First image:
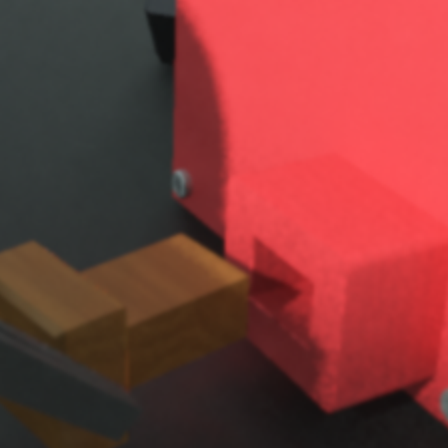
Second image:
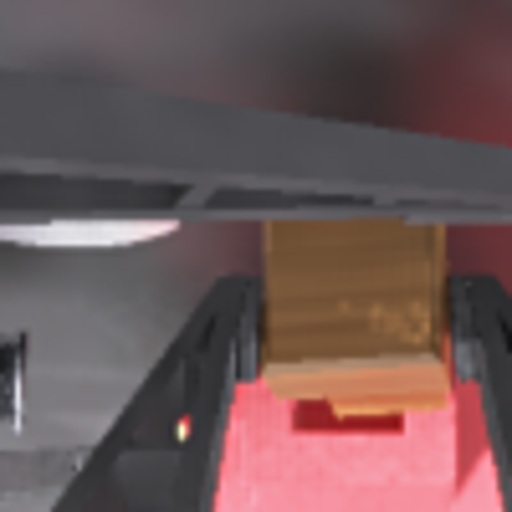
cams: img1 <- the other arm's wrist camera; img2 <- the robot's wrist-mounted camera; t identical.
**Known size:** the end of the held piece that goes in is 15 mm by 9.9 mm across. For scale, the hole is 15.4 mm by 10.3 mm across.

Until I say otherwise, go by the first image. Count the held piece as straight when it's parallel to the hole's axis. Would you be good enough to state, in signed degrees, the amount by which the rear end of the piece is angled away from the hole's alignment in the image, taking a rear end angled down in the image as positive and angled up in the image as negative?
+6°

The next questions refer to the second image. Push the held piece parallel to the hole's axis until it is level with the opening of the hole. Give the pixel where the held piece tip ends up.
[393, 394]

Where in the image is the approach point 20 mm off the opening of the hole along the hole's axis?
[342, 348]

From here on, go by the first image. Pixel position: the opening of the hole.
[279, 290]

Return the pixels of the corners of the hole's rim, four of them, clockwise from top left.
[252, 235], [313, 284], [307, 348], [249, 296]

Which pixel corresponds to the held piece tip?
[217, 282]

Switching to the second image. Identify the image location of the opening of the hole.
[347, 397]

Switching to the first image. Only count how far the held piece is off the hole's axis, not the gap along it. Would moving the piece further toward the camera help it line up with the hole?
Yes

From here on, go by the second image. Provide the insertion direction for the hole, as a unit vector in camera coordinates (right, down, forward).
[0.06, 0.43, 0.90]

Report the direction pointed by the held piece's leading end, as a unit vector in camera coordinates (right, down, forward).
[0.21, 0.44, 0.87]

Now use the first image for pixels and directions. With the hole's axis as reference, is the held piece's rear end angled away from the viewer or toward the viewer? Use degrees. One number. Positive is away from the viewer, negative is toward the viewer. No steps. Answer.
-6

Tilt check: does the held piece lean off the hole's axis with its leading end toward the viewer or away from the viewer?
Away

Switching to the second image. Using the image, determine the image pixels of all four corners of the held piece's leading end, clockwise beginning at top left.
[343, 353], [442, 346], [444, 407], [343, 413]

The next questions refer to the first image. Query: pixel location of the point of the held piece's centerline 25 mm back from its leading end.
[71, 343]

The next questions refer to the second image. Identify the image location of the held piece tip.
[392, 379]

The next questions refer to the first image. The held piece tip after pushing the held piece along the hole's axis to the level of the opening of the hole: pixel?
[255, 272]

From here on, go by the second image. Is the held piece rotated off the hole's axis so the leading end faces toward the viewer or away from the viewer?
Toward

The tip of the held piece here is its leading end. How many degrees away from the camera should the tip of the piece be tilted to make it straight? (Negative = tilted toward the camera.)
2°

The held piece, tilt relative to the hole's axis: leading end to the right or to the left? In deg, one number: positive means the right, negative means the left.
9

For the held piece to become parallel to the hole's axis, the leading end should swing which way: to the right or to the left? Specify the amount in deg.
Left, 9°
